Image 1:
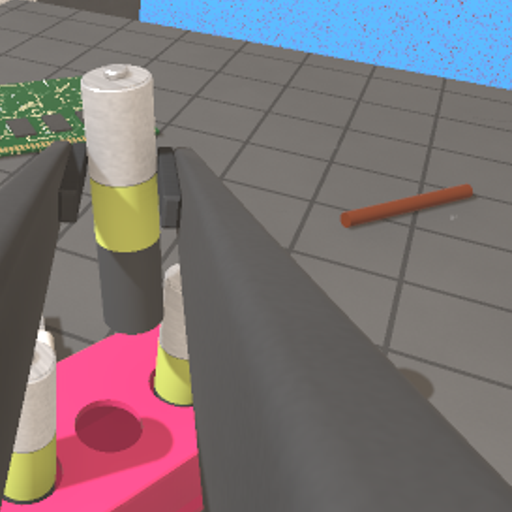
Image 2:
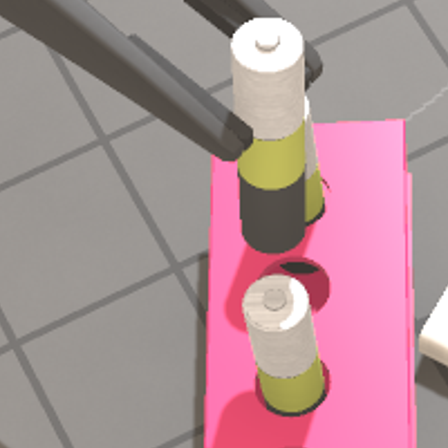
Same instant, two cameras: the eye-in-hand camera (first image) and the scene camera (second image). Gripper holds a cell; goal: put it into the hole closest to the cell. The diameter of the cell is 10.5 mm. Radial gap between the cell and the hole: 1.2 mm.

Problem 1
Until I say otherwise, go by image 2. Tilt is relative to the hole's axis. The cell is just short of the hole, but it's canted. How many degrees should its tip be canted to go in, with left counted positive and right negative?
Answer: -5.8°

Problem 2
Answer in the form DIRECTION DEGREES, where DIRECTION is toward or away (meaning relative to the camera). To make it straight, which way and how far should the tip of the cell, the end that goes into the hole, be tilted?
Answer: away 3.4

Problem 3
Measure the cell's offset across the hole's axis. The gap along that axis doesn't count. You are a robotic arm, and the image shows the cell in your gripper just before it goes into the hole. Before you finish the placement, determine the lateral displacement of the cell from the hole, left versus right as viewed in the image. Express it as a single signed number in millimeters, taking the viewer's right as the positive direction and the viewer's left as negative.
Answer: -1.3 mm

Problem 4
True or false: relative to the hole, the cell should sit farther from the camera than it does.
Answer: True

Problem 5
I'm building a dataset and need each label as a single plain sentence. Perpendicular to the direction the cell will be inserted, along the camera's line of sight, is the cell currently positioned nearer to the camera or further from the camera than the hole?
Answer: It is positioned nearer to the camera.

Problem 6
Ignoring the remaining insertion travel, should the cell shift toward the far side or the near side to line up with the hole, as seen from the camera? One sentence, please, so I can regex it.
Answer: It should shift toward the far side.
